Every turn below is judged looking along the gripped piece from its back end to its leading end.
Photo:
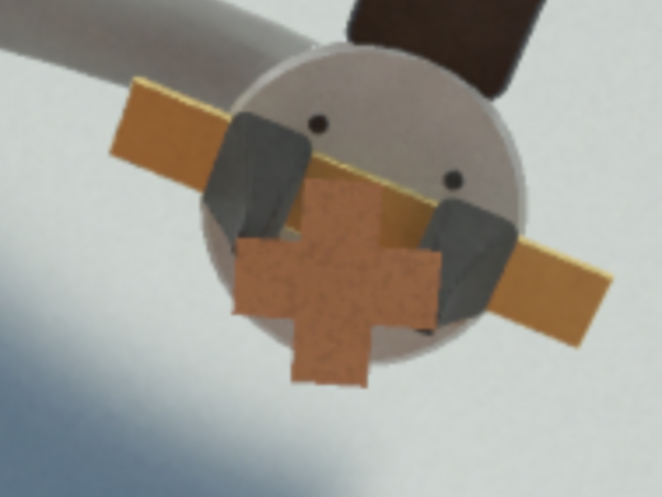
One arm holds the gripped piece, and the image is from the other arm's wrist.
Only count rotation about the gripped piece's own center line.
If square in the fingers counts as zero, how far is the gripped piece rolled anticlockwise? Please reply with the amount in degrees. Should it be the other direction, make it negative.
-18.3

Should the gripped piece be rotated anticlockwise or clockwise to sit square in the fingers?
anticlockwise
